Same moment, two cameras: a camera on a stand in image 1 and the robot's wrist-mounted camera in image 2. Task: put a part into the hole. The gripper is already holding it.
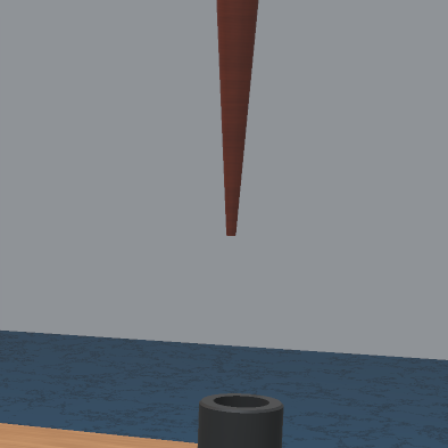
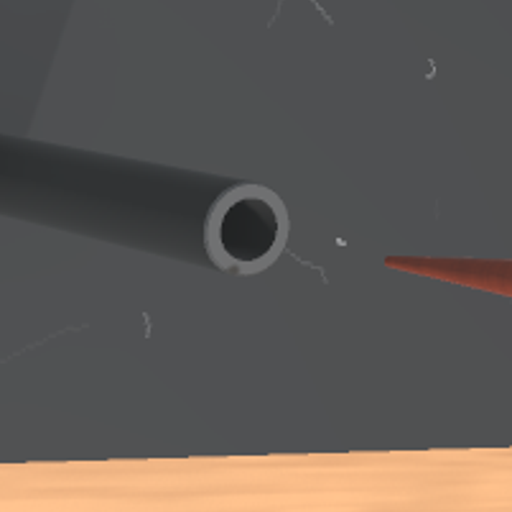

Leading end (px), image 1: [231, 235]
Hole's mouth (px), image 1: [241, 401]
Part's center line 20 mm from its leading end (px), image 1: [234, 112]
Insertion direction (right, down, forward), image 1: [0.01, 0.98, 0.21]
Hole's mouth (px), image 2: [249, 229]
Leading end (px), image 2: [388, 261]
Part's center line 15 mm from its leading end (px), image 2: [464, 271]
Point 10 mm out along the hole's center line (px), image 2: [290, 238]
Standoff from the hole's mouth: 28 mm
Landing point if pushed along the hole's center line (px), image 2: [265, 233]
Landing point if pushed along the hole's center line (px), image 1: [224, 399]
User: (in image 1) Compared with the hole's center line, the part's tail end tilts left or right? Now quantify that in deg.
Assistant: 0.6° left
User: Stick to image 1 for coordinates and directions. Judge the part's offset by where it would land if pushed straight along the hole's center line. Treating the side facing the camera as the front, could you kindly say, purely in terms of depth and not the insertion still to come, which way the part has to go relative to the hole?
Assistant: Toward the front
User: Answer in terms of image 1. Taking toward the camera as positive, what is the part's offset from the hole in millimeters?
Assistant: -1 mm
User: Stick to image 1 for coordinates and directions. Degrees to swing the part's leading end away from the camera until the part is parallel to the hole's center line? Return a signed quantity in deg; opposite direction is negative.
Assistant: -3.2
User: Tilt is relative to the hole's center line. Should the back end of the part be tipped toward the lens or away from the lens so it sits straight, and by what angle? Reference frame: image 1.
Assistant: Away from the lens, 3.2°
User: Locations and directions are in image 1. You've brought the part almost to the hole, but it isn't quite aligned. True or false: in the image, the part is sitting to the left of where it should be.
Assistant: True
